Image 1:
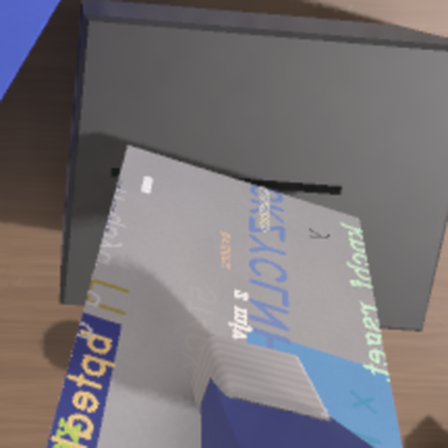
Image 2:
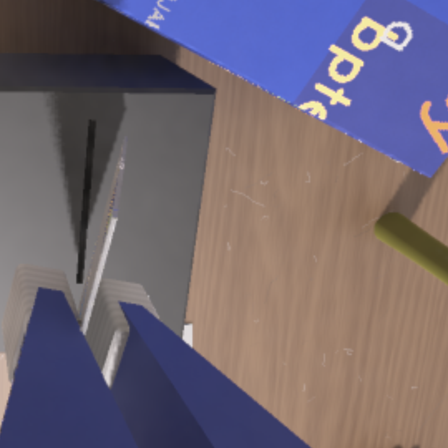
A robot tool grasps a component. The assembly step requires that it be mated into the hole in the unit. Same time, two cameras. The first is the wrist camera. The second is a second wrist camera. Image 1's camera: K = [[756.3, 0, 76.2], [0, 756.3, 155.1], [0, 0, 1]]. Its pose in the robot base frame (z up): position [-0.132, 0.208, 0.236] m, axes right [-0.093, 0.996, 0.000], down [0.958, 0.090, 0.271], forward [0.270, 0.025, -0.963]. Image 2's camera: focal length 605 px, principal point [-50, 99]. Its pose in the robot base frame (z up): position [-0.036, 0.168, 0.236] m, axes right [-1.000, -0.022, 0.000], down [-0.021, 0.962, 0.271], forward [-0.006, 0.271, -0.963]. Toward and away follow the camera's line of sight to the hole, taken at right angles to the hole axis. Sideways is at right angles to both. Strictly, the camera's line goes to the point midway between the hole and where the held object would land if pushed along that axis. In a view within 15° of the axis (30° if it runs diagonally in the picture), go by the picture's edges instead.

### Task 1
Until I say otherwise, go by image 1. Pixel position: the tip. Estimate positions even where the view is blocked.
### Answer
[242, 182]
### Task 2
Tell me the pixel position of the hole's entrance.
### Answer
[226, 181]
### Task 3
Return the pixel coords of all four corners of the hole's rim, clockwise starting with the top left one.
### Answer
[111, 167], [341, 186], [340, 195], [111, 176]
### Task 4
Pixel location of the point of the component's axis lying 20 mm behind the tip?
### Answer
[240, 237]
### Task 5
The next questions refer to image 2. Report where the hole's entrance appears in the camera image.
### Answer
[85, 204]
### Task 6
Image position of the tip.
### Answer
[102, 223]
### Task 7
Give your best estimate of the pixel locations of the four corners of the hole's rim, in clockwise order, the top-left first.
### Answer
[88, 120], [96, 120], [83, 283], [75, 283]
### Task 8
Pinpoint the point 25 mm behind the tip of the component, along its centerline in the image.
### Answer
[97, 250]
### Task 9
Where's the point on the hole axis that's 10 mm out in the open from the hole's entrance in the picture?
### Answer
[93, 219]
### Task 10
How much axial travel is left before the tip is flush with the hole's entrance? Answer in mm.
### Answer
9.8 mm
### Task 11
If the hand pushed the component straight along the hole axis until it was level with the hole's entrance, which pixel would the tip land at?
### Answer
[95, 208]
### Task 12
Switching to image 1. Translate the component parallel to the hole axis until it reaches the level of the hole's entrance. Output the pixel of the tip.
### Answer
[233, 169]
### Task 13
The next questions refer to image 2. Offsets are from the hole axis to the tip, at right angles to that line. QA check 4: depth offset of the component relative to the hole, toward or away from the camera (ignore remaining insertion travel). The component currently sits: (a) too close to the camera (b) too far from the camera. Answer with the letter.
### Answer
b
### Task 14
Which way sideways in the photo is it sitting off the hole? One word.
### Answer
right
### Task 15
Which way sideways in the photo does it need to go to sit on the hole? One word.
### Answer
left
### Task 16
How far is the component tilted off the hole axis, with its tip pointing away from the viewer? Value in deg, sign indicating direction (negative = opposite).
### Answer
17
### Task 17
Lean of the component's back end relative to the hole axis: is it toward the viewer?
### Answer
yes
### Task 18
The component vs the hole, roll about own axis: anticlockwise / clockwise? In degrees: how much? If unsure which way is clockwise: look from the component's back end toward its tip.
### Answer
clockwise, 11 degrees
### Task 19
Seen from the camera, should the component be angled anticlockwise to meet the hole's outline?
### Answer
Yes
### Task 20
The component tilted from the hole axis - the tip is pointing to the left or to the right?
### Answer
right
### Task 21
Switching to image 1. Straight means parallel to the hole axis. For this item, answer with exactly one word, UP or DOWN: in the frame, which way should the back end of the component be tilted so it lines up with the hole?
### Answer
UP
